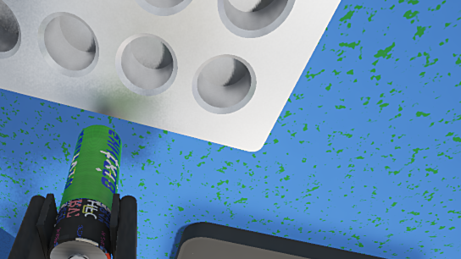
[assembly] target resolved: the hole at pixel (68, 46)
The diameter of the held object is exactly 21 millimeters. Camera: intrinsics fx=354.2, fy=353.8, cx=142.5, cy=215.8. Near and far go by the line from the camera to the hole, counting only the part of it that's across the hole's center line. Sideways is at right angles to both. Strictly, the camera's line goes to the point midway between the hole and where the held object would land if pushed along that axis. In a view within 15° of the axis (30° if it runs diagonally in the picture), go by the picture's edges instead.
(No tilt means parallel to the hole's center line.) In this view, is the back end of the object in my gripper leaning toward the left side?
No
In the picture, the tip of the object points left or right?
left
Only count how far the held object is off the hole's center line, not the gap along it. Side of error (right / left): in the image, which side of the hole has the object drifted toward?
Right
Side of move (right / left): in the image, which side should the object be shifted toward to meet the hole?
Left
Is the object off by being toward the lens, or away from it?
Away from the lens, 28.3 mm.
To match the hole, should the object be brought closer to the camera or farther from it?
Closer
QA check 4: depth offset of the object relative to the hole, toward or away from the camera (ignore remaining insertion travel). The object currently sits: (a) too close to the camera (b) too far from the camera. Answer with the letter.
b
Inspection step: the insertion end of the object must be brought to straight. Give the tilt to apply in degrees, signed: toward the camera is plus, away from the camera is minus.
8°
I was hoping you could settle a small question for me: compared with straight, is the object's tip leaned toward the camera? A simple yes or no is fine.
No
